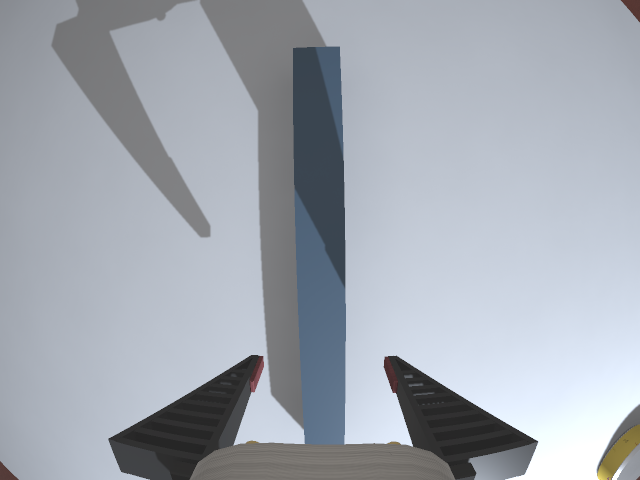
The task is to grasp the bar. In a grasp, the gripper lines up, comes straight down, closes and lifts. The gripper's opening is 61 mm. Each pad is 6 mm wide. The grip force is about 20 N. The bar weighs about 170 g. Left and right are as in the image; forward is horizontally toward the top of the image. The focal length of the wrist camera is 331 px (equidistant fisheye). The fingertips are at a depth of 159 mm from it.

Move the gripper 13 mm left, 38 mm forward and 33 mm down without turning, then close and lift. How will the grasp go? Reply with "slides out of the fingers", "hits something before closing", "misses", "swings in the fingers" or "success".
success

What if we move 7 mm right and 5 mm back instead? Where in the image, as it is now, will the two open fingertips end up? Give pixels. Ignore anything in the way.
(277, 370) and (396, 370)
